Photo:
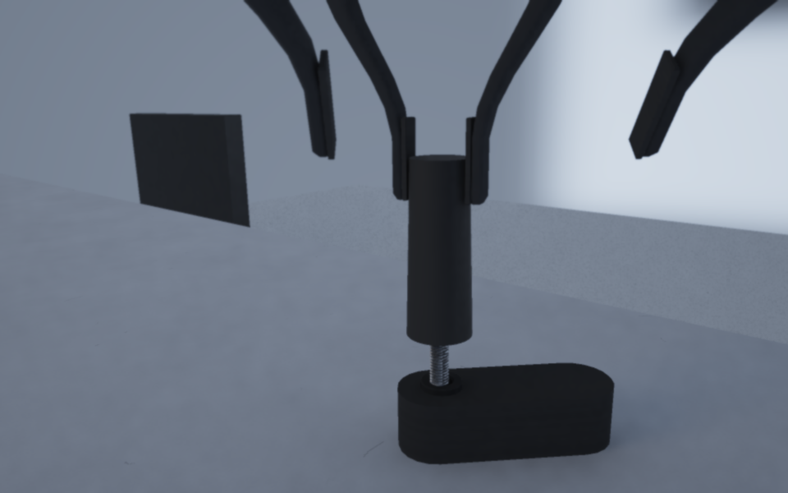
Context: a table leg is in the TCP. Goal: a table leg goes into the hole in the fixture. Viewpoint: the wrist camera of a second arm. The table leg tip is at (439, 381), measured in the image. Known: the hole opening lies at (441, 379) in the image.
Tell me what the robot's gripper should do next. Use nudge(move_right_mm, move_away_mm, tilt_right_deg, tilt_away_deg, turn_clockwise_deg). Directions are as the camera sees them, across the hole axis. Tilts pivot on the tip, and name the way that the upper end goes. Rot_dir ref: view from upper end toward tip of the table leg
nudge(0.7, 1.8, 0, 0, 0)

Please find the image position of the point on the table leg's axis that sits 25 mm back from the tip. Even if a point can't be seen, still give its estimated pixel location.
(439, 306)

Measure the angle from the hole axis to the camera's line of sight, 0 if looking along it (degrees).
63.3°

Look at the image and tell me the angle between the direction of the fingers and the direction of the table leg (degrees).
0.0°

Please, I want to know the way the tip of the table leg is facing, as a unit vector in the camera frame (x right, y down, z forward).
[0.02, 0.97, 0.25]

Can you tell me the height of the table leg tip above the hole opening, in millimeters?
0.2 mm

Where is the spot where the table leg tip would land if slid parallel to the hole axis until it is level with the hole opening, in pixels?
(439, 382)

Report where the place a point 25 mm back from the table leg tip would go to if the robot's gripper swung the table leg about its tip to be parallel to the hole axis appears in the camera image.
(439, 306)
